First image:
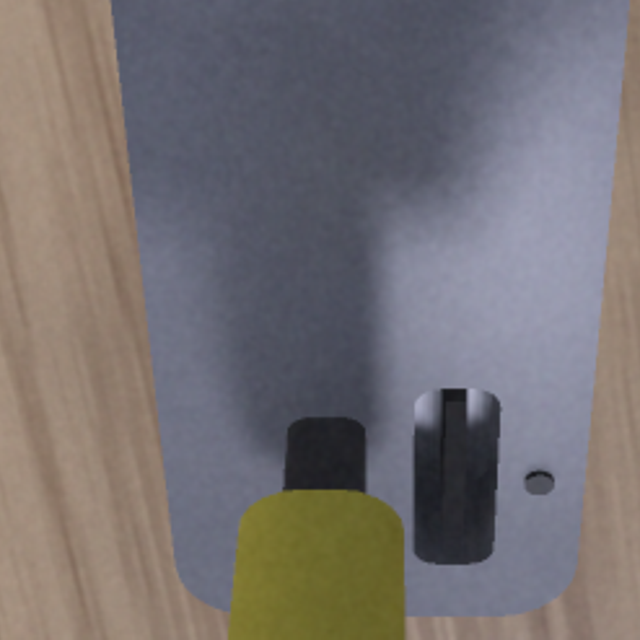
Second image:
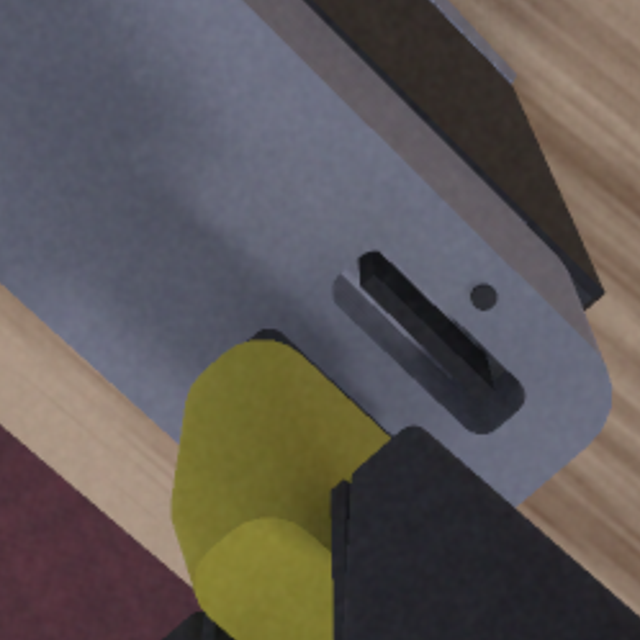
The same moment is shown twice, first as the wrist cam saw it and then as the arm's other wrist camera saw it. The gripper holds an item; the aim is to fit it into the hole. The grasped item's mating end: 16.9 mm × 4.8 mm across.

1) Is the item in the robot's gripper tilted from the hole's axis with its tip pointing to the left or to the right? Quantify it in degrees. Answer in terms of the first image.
0°
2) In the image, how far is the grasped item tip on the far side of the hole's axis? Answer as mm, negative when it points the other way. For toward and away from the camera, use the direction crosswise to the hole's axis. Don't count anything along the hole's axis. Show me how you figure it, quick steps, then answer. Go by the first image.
The first image: tip at (329, 503), hole at (455, 480)
The second image: tip at (326, 415), hole at (429, 344)
Let g be the gap along the axis, d the offset away from the first image's camera, and s the offset to the right in the first image
s ≈ -8.2 mm
In the first image it looks 1.1 mm out along the axis: 0.79 g + 0.61 d + 0.03 s = 1.1
In the second image it looks -8.3 mm across the axis (right is positive): 0.56 d + 0.83 s = -8.3
Solving: g = 3.8 mm, d = -2.7 mm
Final answer: -2.7
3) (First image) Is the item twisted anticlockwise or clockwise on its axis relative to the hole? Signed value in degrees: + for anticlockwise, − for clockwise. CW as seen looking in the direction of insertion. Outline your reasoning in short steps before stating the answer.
Across its tip, its midline runs from (291, 503) to (367, 503)
Matched to the hole, that would run from (291, 503) to (367, 503)
So it's rolled about 0°
Final answer: 0
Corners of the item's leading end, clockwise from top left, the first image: (286, 414), (365, 414), (368, 585), (295, 585)
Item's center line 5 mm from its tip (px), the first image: (326, 575)
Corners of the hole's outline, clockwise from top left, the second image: (321, 290), (375, 241), (534, 396), (481, 443)
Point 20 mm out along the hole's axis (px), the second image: (453, 488)
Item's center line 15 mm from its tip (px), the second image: (330, 534)
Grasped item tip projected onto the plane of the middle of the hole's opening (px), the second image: (326, 390)
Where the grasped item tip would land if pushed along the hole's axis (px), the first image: (331, 453)
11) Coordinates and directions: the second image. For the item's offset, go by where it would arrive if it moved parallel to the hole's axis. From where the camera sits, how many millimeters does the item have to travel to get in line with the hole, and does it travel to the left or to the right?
8.1 mm, to the right
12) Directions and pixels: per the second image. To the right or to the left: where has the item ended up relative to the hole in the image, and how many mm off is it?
To the left, 8.1 mm
